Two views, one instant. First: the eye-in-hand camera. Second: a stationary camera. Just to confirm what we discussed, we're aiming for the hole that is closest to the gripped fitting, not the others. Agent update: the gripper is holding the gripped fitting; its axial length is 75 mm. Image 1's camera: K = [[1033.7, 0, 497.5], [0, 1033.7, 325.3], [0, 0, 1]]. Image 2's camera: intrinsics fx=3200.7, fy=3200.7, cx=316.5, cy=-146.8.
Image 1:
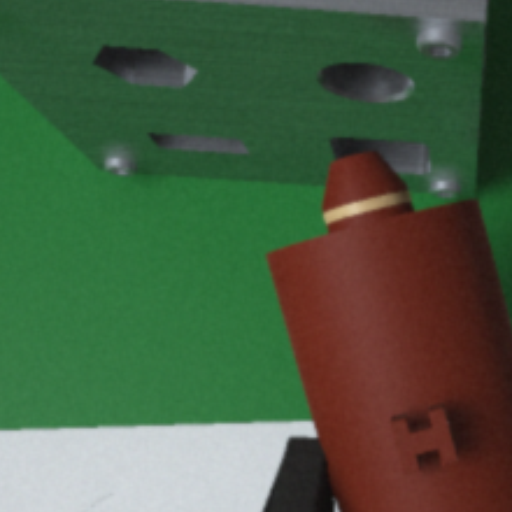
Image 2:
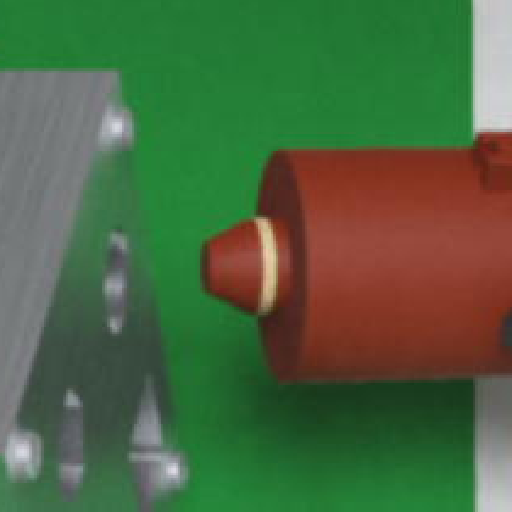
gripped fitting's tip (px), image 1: (354,157)
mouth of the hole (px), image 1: (365,83)
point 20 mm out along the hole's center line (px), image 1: (353,220)
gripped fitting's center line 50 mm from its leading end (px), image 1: (449,505)
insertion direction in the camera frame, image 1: [0.06, -0.98, 0.17]
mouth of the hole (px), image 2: (117,279)
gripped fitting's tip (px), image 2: (205,267)
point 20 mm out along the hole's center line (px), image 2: (269,281)
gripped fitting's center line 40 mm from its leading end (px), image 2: (504,261)
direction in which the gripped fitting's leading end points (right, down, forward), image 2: [-0.97, -0.01, -0.25]
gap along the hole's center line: 11.9 mm
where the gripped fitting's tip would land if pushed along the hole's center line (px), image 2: (114,266)
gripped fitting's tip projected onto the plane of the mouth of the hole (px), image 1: (361,75)
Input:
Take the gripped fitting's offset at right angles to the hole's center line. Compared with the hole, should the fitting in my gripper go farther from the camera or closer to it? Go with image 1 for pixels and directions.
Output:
It should go farther from the camera.
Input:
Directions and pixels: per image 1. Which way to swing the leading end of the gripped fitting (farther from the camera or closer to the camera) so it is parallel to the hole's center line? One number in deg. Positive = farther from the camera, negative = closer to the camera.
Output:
+12
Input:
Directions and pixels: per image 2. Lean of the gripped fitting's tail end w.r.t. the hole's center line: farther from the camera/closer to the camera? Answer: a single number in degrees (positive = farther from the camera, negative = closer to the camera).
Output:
+23
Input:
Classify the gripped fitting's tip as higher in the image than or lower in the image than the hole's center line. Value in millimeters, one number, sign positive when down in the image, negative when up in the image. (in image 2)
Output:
-1.7
